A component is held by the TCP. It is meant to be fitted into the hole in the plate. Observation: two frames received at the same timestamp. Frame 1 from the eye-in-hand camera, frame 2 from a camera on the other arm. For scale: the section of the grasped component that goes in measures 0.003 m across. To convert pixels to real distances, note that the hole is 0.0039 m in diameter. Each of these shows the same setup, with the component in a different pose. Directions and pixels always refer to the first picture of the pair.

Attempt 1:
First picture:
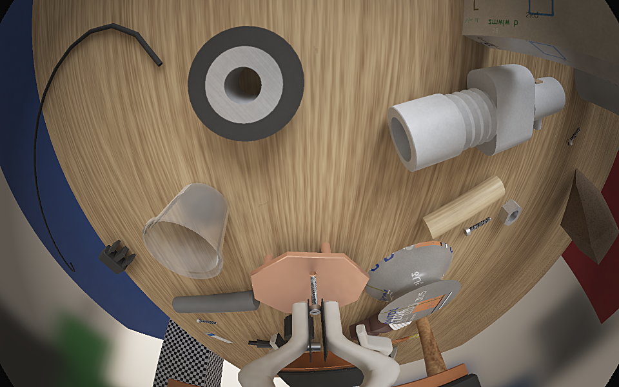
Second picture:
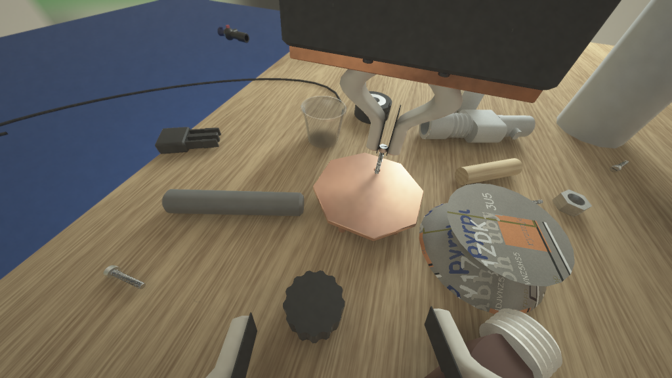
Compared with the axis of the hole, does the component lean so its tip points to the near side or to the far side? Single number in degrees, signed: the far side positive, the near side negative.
5
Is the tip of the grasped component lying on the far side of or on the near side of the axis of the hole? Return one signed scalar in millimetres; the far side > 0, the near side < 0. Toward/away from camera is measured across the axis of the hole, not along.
3.3
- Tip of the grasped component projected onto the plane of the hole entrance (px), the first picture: [313, 277]

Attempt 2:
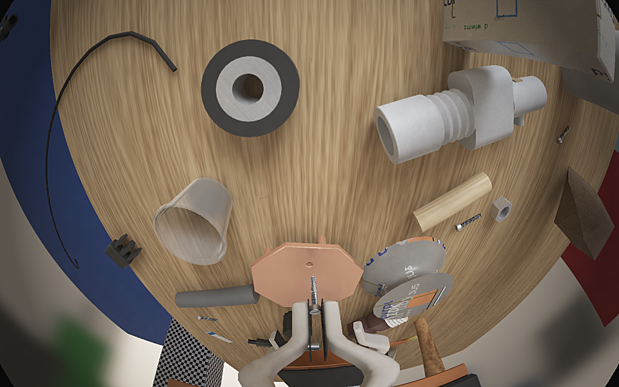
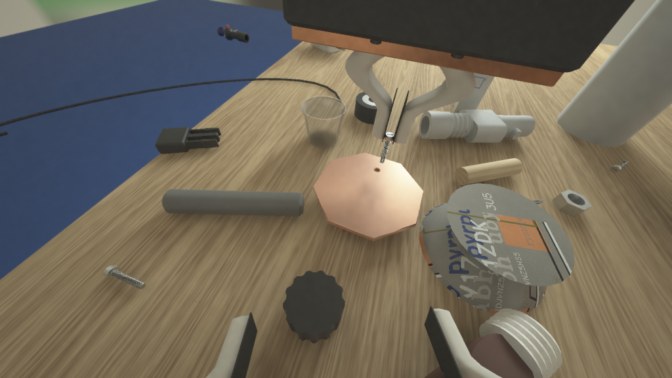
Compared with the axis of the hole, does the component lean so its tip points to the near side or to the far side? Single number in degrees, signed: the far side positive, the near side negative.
2
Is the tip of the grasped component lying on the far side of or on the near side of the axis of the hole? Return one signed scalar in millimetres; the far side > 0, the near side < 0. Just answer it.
0.8
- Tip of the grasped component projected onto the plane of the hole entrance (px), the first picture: [312, 265]

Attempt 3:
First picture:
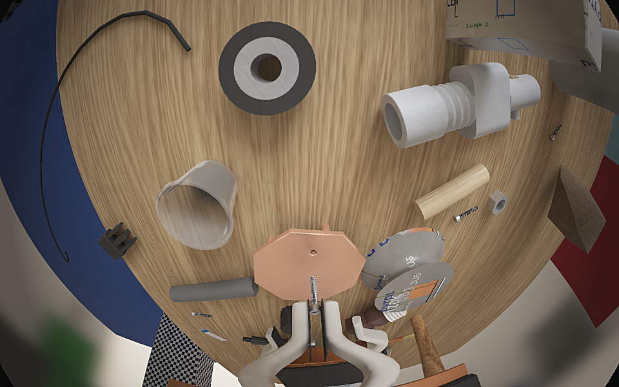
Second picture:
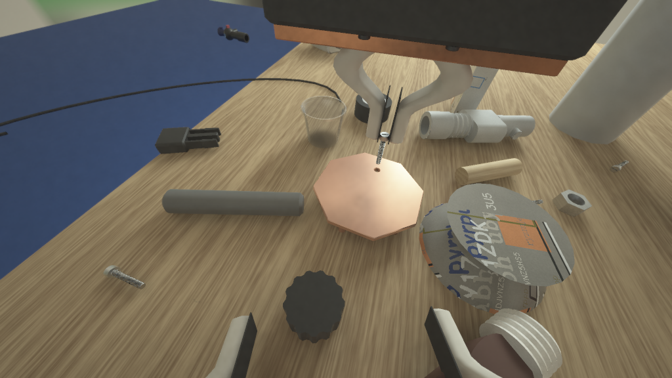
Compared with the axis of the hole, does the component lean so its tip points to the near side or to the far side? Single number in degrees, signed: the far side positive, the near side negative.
2
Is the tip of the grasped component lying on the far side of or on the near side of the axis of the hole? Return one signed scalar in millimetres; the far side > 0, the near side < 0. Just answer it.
6.8
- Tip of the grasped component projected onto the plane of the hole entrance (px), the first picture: [311, 260]
